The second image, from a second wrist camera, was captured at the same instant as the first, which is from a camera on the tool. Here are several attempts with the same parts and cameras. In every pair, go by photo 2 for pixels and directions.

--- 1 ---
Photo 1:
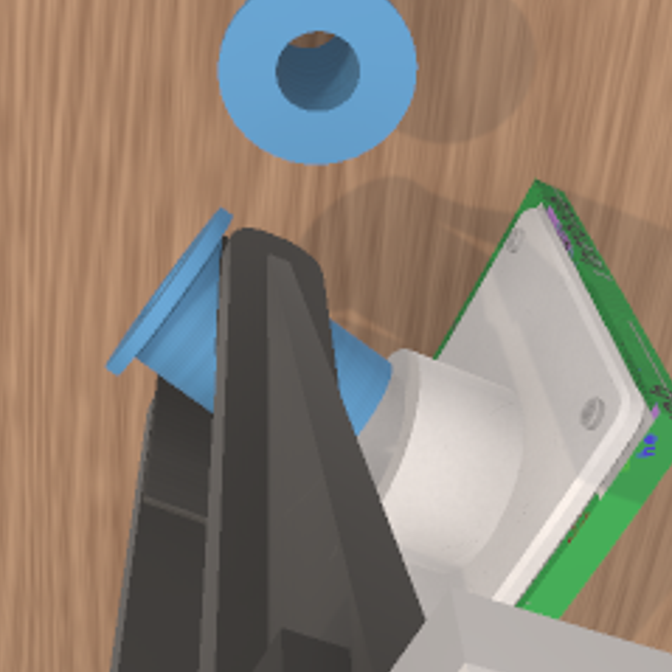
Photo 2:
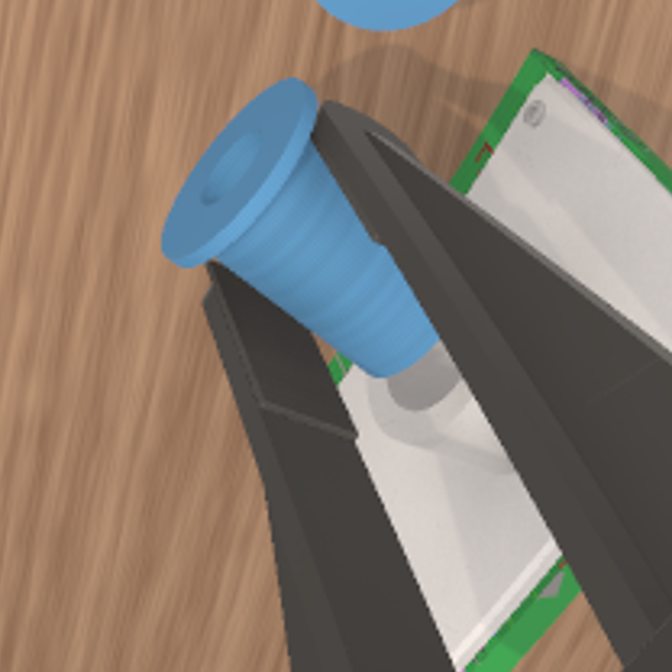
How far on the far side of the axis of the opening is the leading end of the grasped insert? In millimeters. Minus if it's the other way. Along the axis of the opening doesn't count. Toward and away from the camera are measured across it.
-1.1
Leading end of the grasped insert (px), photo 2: (415, 311)
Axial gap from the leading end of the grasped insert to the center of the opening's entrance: 4.9 mm

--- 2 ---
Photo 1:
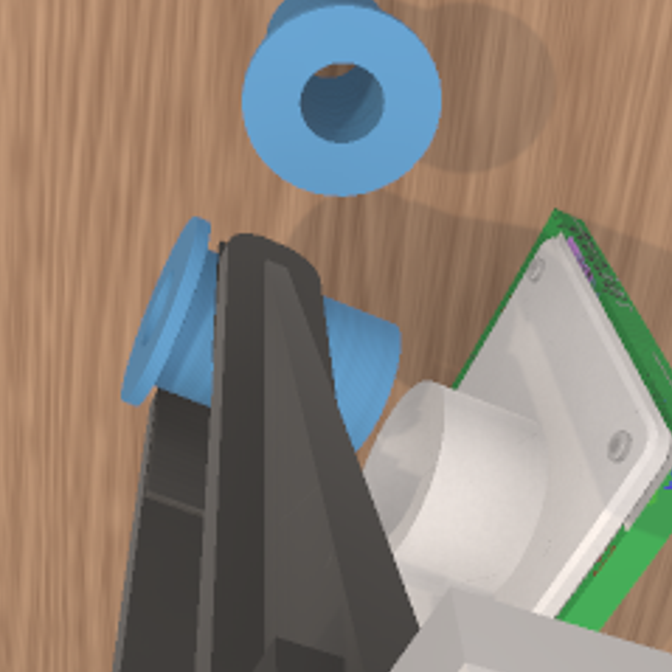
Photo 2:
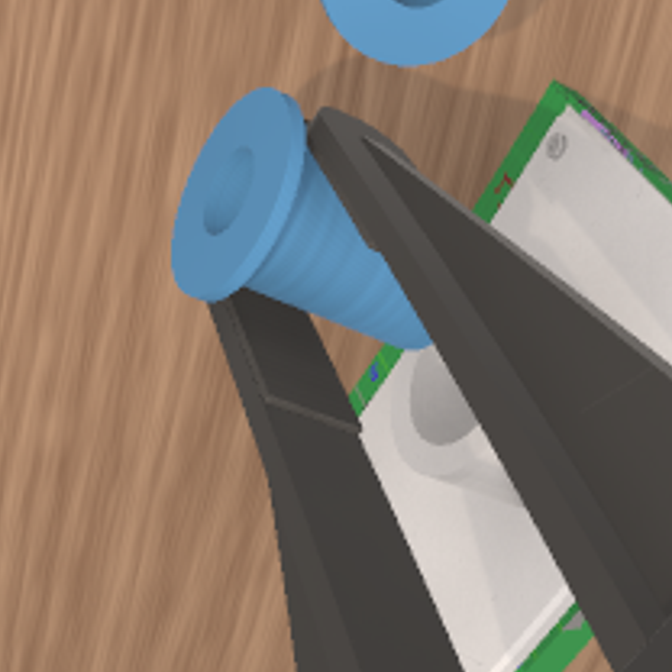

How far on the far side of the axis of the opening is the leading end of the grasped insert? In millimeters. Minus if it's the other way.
2.9
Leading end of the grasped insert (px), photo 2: (430, 277)
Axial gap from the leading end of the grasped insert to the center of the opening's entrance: 7.9 mm

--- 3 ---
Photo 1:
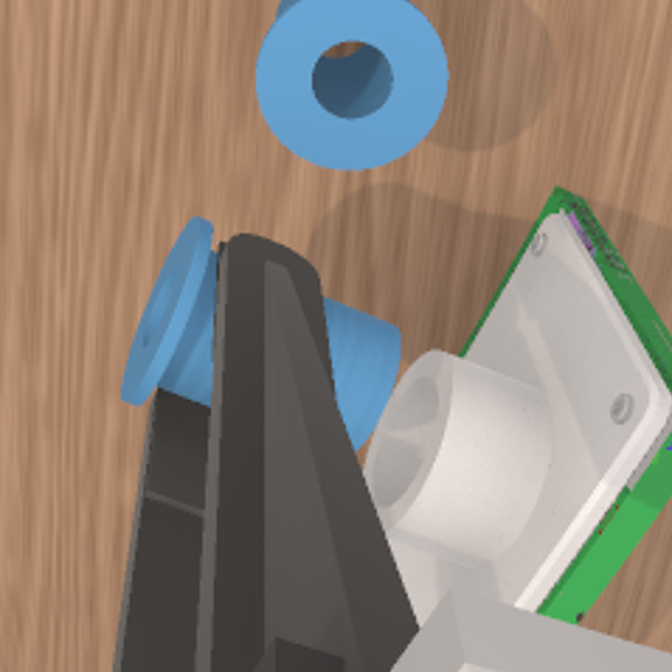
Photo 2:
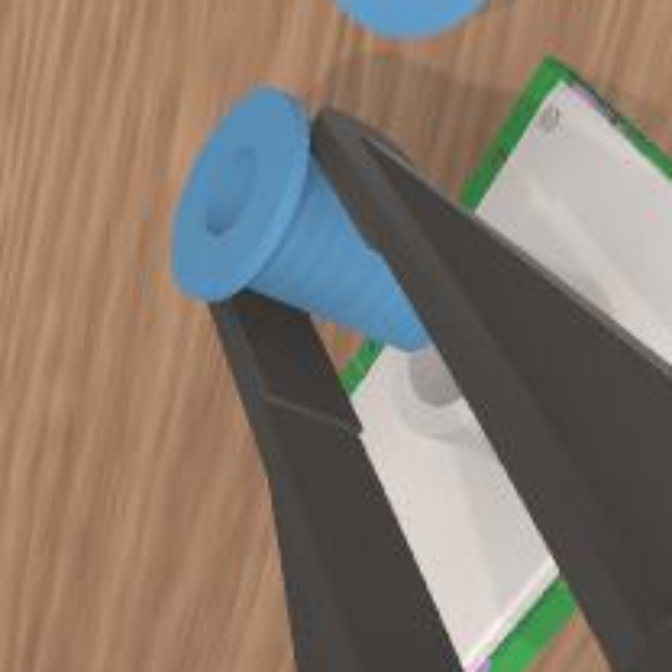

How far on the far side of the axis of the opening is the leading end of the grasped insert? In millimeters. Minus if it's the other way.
-2.1
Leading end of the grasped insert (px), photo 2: (428, 278)
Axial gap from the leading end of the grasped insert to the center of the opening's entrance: 9.1 mm

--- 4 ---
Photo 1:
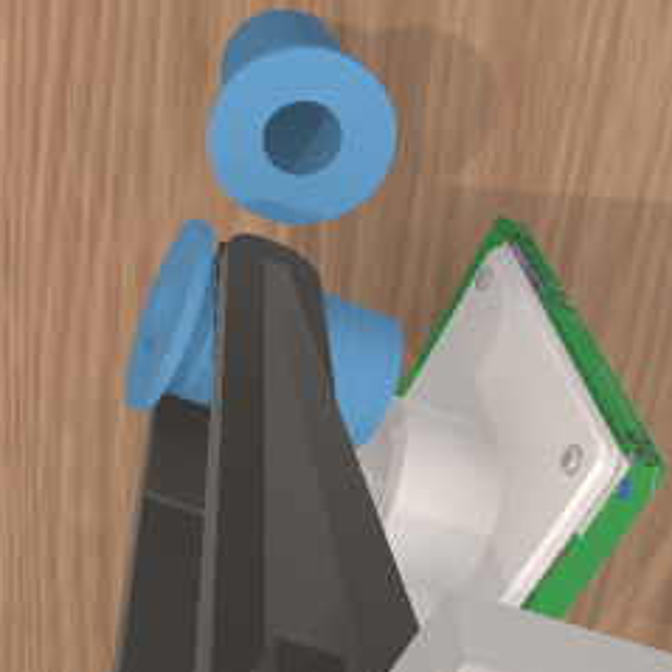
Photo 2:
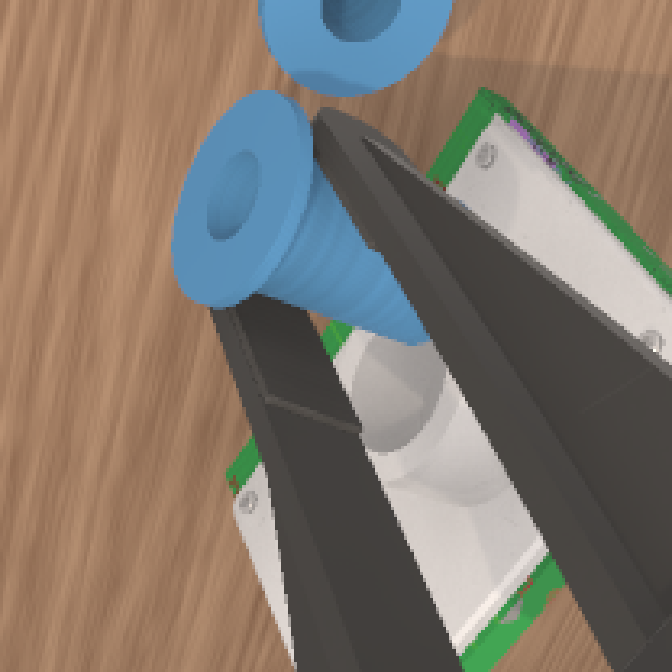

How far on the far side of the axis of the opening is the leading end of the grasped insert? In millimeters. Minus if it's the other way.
-7.7
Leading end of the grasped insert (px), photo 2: (428, 271)
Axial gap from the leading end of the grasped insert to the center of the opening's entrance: 7.3 mm

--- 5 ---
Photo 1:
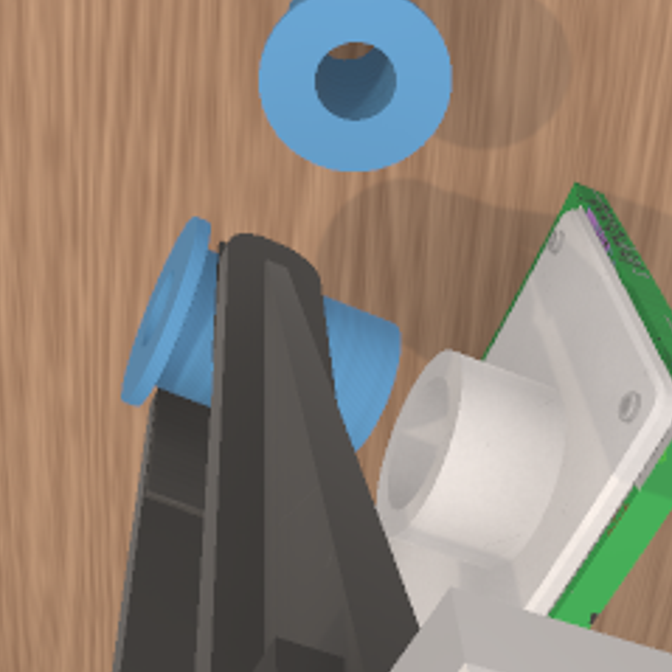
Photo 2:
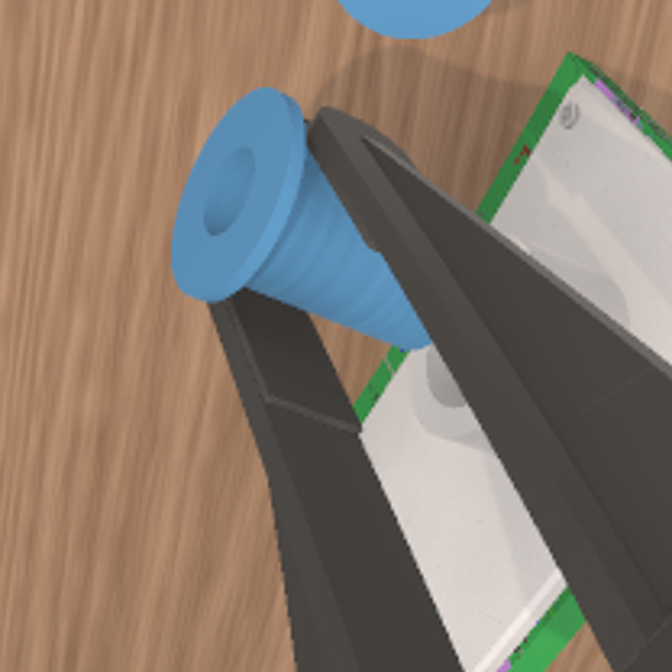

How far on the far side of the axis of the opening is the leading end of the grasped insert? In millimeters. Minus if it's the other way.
-1.9
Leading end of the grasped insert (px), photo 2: (430, 276)
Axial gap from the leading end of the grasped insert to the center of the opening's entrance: 10.4 mm

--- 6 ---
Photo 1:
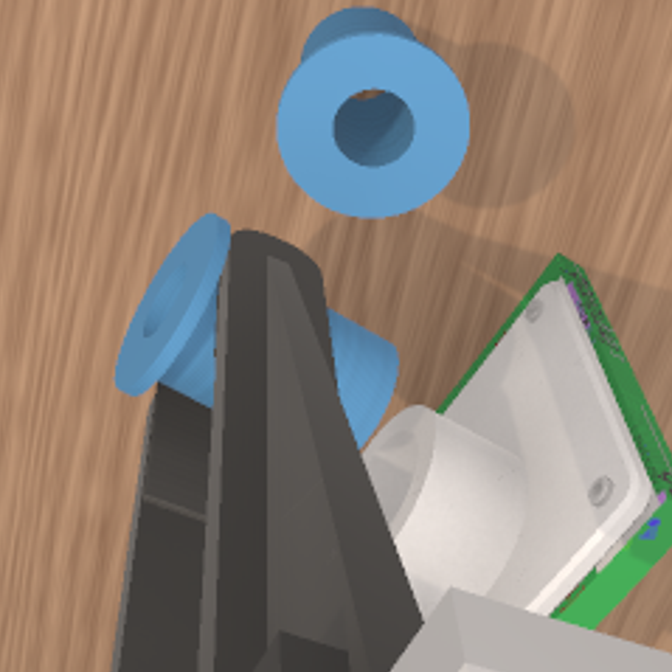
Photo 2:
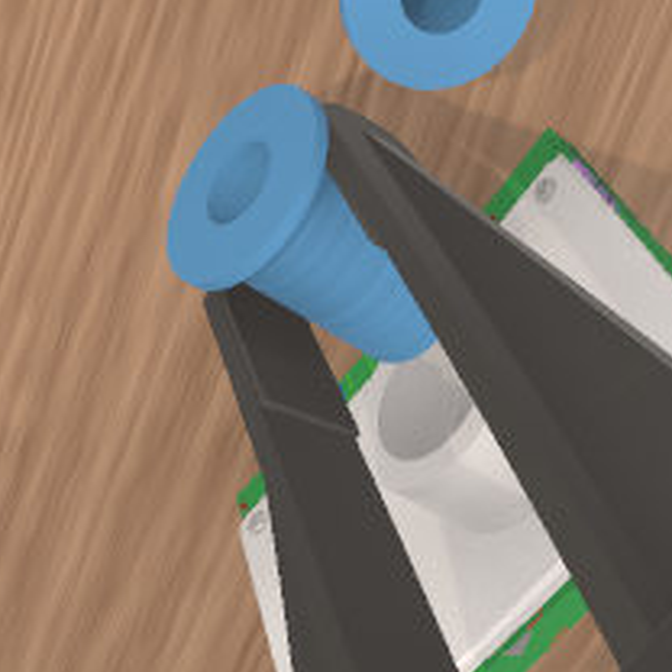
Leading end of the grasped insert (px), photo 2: (414, 293)
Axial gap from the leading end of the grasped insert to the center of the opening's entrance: 9.8 mm
